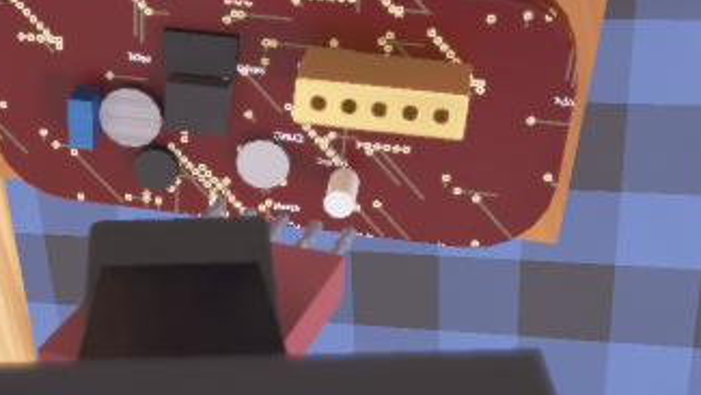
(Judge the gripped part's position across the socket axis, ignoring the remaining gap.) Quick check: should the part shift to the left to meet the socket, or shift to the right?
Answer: It should shift to the right.
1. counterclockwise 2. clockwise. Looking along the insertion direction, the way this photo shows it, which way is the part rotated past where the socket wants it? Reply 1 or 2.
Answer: 1
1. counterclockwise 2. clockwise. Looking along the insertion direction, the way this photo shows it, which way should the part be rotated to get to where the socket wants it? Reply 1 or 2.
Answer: 2
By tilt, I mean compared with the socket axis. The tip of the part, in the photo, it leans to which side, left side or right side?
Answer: right
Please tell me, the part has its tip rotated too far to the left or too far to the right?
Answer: Too far to the right.
